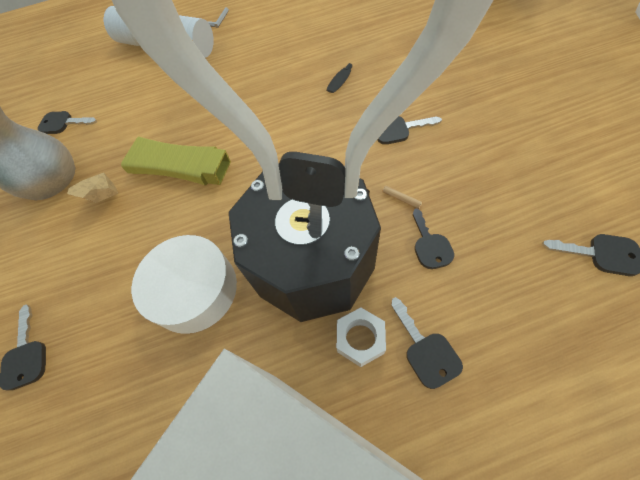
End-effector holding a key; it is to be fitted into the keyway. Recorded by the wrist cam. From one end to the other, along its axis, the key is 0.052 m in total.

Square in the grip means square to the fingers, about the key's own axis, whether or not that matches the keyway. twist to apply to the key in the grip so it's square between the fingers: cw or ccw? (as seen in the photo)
ccw
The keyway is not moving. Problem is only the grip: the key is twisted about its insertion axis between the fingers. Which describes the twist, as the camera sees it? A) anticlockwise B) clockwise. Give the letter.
B
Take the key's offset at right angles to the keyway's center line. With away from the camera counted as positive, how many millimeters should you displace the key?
12.1 mm
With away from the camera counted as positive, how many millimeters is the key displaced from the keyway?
-12.1 mm
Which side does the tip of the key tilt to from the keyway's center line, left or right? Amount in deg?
Left, 5°
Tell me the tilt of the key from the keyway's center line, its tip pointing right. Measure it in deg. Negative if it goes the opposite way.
-5
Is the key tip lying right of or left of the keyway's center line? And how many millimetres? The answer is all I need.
Right, 4.1 mm
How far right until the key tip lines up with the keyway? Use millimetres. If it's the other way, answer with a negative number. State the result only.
-4.1
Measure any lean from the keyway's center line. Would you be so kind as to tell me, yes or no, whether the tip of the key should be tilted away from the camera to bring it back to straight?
Yes
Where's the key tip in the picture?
(314, 236)
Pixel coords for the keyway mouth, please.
(302, 219)
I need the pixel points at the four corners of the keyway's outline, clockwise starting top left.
(295, 216), (310, 218), (309, 223), (294, 221)
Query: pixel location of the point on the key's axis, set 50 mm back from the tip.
(311, 160)
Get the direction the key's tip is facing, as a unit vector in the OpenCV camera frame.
[0.01, 0.50, 0.86]
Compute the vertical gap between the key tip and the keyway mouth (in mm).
2.3 mm
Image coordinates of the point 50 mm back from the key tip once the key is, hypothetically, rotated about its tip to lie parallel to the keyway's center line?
(300, 167)
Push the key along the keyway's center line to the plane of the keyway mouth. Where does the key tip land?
(315, 238)
